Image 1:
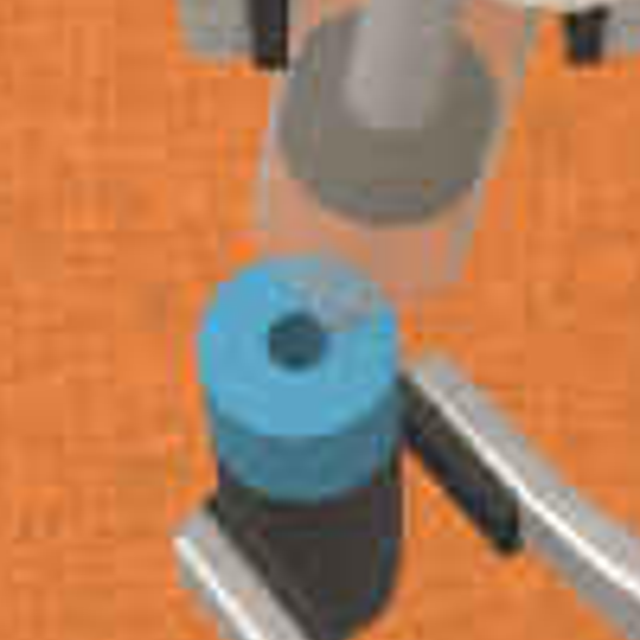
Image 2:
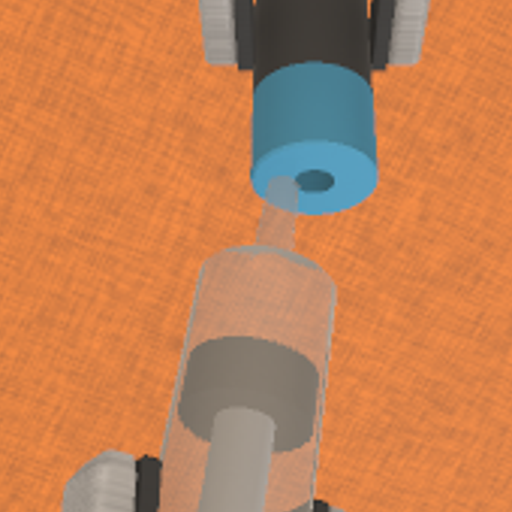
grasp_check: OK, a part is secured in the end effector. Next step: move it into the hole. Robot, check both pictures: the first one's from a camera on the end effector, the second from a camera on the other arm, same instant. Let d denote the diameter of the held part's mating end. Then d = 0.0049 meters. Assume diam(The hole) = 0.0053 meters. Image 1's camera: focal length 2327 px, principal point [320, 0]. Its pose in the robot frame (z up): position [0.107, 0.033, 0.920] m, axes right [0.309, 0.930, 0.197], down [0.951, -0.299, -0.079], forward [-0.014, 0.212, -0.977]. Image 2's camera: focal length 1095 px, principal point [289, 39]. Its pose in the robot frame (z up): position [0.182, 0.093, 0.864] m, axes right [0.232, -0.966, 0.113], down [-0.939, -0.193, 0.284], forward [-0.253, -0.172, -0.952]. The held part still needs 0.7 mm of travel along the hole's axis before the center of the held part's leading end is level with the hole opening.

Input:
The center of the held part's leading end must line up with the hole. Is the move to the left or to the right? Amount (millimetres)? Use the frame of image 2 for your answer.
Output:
Right, 3.9 mm

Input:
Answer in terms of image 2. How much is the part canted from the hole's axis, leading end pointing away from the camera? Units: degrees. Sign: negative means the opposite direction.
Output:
+4

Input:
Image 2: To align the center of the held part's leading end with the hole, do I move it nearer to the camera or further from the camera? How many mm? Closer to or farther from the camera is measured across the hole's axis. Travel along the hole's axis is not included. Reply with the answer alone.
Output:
Further, 0.2 mm

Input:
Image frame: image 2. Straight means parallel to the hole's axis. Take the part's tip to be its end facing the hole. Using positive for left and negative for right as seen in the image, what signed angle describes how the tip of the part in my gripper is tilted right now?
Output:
-7°

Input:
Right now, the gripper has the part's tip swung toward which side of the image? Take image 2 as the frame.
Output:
Right
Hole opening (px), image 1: [298, 340]
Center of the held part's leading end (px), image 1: [338, 311]
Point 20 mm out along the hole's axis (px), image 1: [288, 218]
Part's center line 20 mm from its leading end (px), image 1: [370, 182]
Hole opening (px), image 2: [314, 181]
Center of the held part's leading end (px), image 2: [283, 185]
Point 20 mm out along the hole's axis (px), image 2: [317, 325]
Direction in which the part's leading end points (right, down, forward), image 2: [0.13, -0.70, 0.70]
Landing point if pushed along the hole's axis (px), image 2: [283, 180]
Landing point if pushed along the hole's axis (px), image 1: [339, 315]

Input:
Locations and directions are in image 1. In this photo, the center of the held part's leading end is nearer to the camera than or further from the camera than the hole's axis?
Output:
Further

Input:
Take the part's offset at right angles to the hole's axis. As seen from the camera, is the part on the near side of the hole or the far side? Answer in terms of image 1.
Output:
far
